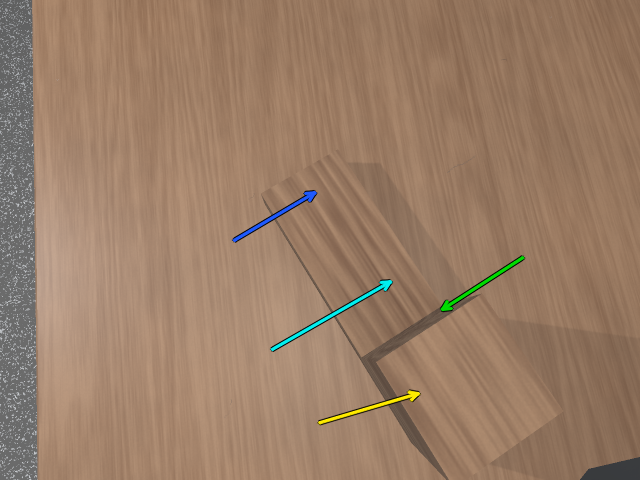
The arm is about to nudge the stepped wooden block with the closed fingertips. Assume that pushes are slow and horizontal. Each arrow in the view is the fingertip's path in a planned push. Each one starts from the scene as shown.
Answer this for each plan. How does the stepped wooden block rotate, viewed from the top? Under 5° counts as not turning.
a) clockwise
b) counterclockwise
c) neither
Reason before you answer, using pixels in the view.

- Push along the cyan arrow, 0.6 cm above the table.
Center of mass: (406, 331)
Path: (272, 349) to (390, 281)
Looking along the push, its line passes 2.3 cm left of the center of mass.
Pushing on the left turns it clockwise.
Answer: a

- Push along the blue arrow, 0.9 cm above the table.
Center of mass: (406, 331)
Path: (234, 240) to (314, 192)
Looking along the push, its line passes 8.2 cm left of the center of mass.
Pushing on the left turns it clockwise.
Answer: a
